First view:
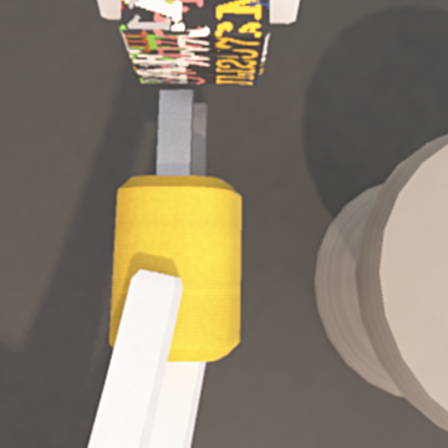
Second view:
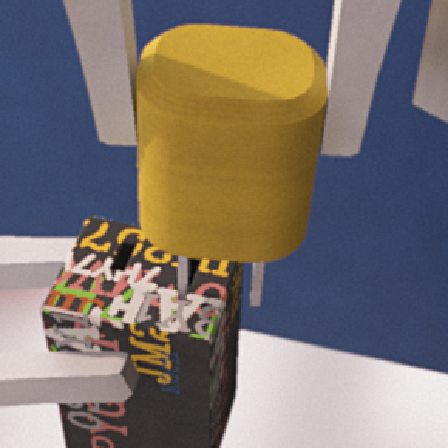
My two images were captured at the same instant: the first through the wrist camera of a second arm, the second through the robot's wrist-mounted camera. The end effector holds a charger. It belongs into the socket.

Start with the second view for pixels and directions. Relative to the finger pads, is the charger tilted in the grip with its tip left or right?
Left

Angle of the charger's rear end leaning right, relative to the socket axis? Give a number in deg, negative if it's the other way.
1.6

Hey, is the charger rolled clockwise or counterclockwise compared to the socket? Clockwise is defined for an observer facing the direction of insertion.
Counterclockwise

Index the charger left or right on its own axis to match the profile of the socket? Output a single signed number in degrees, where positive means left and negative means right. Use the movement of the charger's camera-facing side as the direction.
11.1

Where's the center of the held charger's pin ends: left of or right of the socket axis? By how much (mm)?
Right, 11.1 mm

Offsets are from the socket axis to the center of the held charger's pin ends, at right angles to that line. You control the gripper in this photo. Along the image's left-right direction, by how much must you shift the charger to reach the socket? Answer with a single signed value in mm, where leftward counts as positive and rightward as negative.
+11.1 mm

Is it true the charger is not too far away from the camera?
Yes

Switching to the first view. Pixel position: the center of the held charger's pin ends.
(184,96)

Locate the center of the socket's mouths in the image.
(216,64)

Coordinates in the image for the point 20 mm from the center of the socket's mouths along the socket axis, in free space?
(213,173)

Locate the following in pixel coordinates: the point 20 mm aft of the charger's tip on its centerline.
(181,197)

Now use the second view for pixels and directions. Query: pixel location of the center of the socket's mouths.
(156,262)

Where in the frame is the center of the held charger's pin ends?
(219,291)

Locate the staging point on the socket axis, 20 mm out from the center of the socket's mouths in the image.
(152,180)

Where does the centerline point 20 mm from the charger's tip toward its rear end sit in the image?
(224,208)

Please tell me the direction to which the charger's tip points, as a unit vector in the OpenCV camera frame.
[-0.08, 0.70, 0.71]

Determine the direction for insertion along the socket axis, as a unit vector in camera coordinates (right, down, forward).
[-0.05, 0.70, 0.71]

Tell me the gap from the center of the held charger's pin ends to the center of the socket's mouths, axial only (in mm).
2.8 mm

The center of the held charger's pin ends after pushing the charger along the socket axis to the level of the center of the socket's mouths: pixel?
(219,301)

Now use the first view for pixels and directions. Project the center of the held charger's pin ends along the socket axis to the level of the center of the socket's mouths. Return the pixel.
(185,82)
